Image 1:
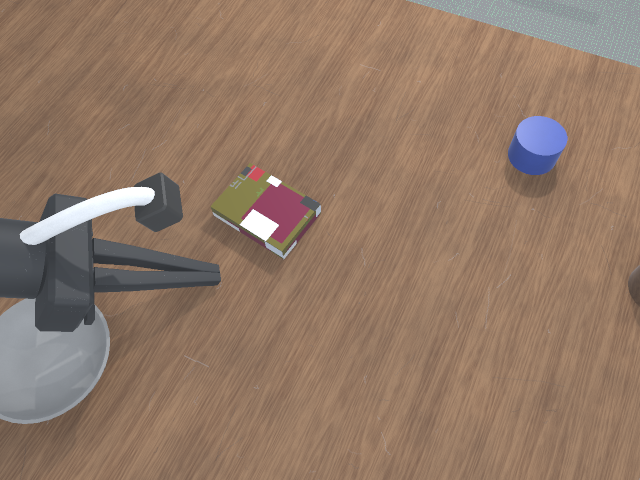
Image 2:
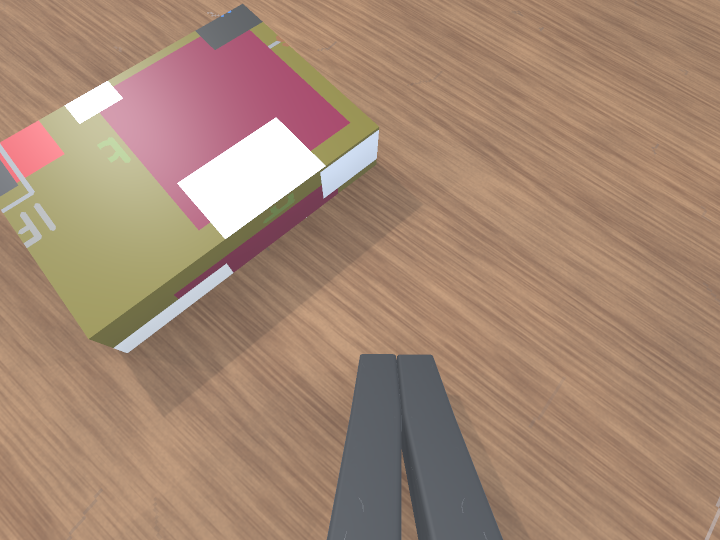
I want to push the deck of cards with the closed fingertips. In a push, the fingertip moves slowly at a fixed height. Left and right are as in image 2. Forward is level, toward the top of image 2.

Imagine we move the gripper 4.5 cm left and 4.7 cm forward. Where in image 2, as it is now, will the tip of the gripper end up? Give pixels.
(233, 202)

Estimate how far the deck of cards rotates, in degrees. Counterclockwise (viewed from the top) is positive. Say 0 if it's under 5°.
0
